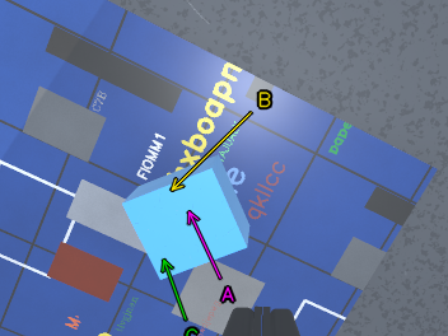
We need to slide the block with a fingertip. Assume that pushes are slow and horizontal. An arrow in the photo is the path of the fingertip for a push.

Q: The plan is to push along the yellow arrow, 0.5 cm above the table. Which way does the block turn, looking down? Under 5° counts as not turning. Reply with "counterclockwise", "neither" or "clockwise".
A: counterclockwise
